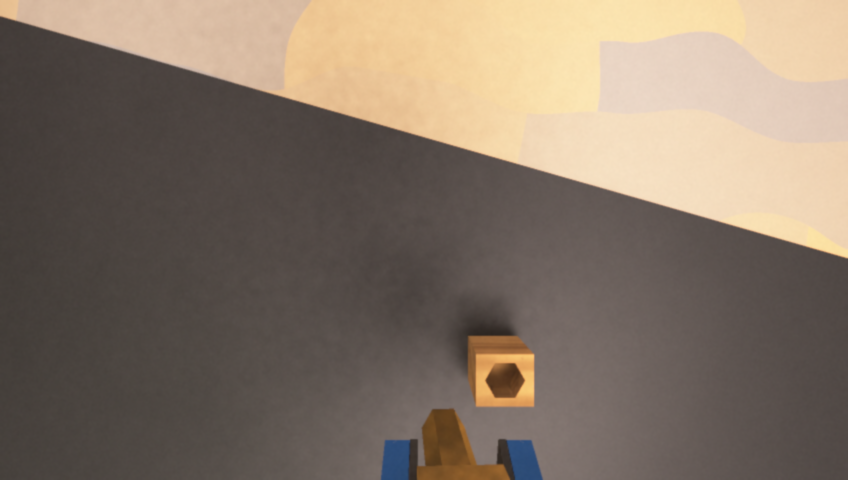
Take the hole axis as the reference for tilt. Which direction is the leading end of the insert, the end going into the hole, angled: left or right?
left
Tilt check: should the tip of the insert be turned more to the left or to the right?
right
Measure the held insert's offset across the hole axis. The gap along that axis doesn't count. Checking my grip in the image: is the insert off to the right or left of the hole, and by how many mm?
Left, 22 mm
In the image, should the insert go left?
No
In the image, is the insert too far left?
Yes
